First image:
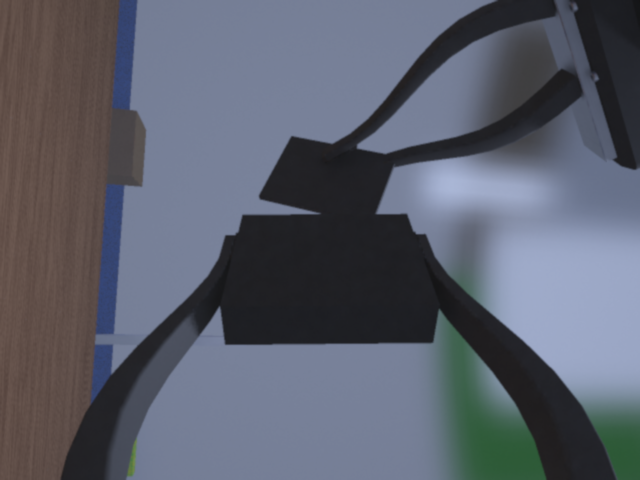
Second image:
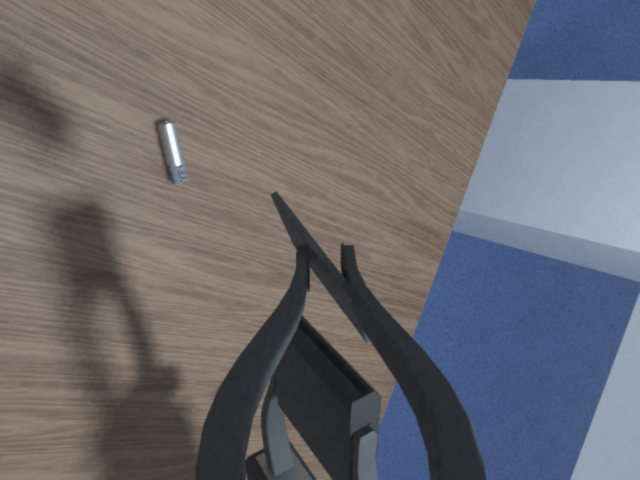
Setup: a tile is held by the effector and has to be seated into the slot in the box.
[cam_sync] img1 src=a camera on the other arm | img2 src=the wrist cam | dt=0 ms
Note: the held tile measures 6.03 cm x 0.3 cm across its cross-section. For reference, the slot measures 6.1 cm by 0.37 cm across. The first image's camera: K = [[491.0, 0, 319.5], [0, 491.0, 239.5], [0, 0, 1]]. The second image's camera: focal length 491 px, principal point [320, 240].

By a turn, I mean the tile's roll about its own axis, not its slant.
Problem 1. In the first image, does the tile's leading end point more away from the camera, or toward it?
toward
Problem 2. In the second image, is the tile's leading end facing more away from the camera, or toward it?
away
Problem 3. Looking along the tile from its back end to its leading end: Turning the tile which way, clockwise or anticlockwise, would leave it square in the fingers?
clockwise
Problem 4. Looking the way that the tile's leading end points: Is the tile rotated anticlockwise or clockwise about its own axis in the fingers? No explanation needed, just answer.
anticlockwise
